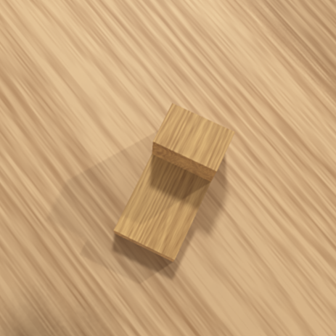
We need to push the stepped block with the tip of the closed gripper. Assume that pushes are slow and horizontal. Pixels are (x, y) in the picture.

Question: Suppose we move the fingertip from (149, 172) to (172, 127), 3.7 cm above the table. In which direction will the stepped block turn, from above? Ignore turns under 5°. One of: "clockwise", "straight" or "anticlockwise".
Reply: clockwise
